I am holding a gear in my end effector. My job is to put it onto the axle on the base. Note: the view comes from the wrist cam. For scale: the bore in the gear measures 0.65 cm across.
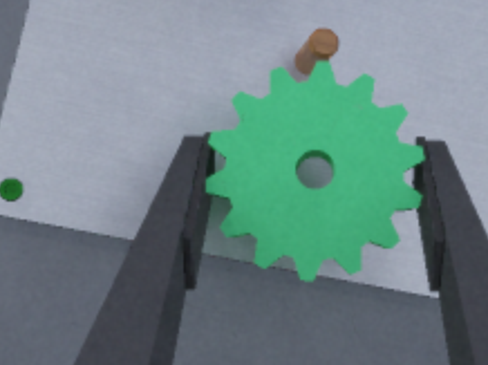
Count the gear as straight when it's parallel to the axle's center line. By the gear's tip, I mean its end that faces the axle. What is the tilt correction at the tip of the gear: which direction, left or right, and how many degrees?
Left, 9°
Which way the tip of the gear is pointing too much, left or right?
It points too much to the right.
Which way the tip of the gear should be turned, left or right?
It should be turned to the left.
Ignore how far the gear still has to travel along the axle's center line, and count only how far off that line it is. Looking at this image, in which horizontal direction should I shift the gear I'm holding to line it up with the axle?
To the right.
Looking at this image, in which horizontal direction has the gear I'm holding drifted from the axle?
To the left.
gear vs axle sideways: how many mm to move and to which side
3.3 mm, right
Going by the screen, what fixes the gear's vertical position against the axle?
Bring it higher
